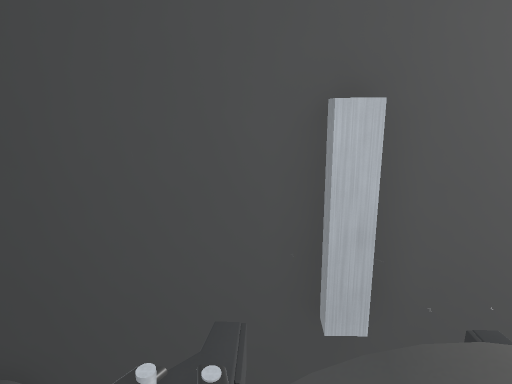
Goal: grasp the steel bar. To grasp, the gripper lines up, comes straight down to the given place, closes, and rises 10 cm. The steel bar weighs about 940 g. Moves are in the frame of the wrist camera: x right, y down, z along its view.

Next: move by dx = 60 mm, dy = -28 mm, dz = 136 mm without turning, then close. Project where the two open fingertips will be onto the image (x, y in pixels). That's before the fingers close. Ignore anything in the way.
(336, 218) and (427, 221)

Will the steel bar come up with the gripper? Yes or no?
No

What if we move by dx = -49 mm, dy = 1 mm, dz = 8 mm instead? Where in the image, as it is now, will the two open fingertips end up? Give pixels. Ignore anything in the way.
(98, 339) and (294, 345)

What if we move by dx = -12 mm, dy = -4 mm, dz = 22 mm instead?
(216, 308) and (391, 313)

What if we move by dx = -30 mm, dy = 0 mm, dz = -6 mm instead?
(139, 356) and (366, 364)

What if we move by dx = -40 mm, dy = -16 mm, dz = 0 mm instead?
(116, 294) and (328, 300)

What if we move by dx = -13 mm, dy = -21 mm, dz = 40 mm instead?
(218, 251) and (371, 255)
